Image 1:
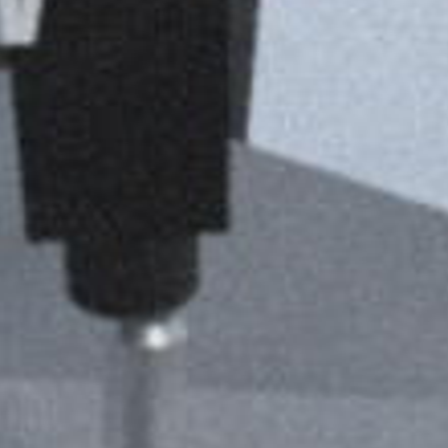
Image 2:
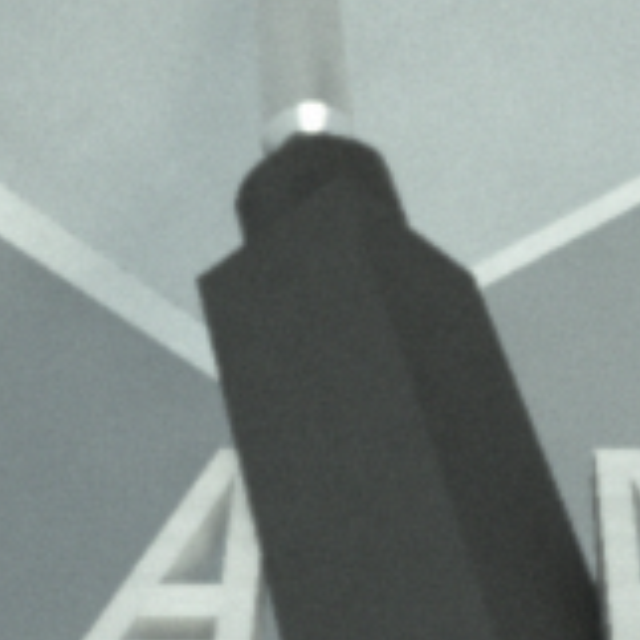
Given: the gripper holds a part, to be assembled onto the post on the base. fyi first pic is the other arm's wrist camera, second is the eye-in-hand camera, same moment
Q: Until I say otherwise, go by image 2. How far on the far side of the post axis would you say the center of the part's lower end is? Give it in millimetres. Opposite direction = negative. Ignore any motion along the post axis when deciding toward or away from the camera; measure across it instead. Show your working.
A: Image 2: leading end at (312, 190), post at (309, 151)
Image 1: leading end at (132, 287), post at (147, 316)
Let g be the gap along the axis, d the offset away from image 2's camera, and s the offset to the right in image 2
s ≈ 0.0 mm
In image 2 it looks 3.3 mm out along the axis: 0.72 g + 0.69 d = 3.3
In image 1 it looks -1.6 mm across the axis (right is positive): -0.83 d - 0.55 s = -1.6
Solving: g = 2.7 mm, d = 1.9 mm
So: 1.9

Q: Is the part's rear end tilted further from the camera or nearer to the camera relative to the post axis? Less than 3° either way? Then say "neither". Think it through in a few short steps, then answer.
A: If it were straight, the part would be seen about 48° from end-on
It's seen about 48° from end-on
Its rear end leans 48 - 48 = 0°
So: neither

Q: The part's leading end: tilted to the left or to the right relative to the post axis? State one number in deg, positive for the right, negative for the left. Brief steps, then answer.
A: Leading end at (312, 190)
30 mm back along its center line: (409, 496)
If it were straight, that would be at (340, 510)
The difference has a component of 69.8 px to the right
At about 14.41 px/mm, that's 69.8 / 14.41 = 4.8 mm
Its rear end leans asin(4.8 / 30) = 9° that way, so its leading end points to the left
So: -9

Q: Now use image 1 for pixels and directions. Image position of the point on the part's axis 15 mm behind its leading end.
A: (125, 151)

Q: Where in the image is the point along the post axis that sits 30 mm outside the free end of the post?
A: (165, 14)

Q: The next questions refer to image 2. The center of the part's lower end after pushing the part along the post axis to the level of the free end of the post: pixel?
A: (310, 167)

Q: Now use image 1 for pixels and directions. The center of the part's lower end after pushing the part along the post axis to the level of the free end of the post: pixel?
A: (130, 311)

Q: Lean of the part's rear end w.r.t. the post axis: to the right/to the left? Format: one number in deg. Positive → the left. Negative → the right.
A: 5
